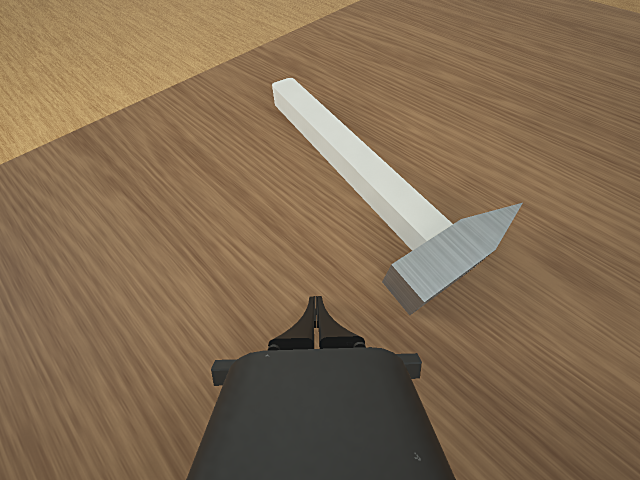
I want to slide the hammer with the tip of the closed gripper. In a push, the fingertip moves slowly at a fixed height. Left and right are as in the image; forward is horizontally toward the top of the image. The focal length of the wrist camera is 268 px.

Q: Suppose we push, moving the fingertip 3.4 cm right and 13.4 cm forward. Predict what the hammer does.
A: It slides, and turns clockwise by about 15° (seen from above).

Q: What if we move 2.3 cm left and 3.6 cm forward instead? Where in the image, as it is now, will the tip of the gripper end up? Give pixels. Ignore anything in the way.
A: [282, 248]

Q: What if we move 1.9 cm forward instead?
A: [315, 270]
